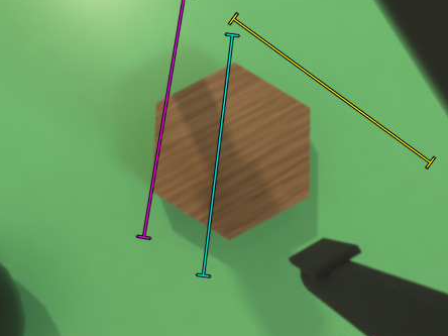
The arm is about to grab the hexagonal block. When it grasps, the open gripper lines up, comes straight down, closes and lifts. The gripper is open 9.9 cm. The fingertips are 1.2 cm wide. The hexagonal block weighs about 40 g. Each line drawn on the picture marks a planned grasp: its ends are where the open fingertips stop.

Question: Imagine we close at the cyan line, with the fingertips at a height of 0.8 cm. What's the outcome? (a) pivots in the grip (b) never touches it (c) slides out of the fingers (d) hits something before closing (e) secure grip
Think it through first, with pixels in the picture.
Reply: Open fingertips: (203, 275) and (232, 35)
Way in: clear.
The fingers overlap it by 1.5 cm from their tips.
Width at the pads: 6.5 cm
Once gripped, the pads press on it about 10° from head-on.
Weight: about 40 g
Center of mass: (230, 153), 0.5 cm horizontally from the middle of where it's gripped
The pads can hold that.
Answer: e
